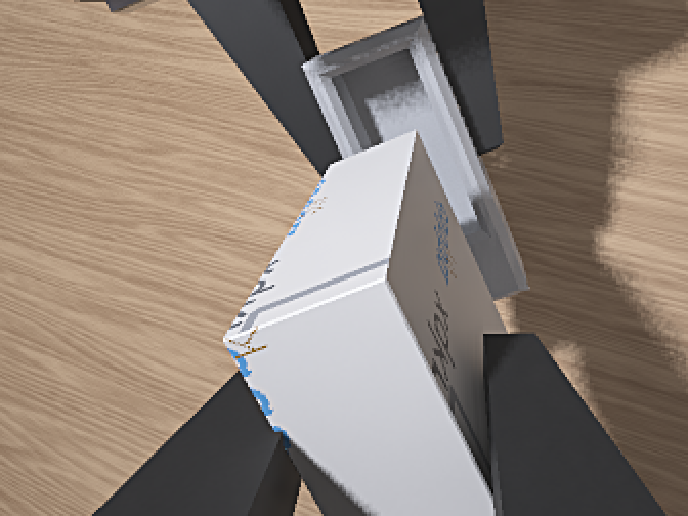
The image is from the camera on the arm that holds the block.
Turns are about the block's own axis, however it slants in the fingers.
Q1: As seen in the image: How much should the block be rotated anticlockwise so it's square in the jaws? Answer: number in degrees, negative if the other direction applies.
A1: -22

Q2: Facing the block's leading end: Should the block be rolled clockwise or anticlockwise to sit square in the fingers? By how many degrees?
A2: 22 degrees anticlockwise

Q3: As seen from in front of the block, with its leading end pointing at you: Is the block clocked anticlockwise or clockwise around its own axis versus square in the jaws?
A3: Clockwise
